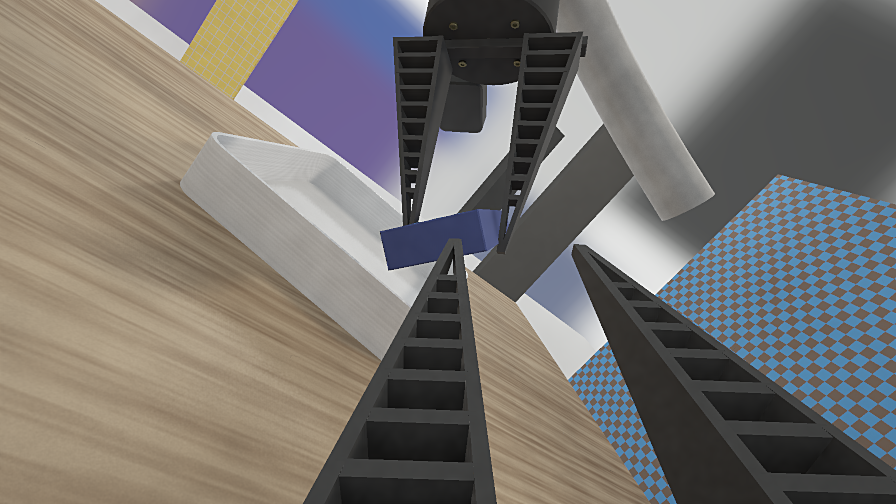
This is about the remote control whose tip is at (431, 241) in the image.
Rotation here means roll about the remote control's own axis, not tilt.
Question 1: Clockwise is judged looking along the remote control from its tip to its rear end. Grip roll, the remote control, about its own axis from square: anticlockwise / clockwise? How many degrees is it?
Anticlockwise, 17°
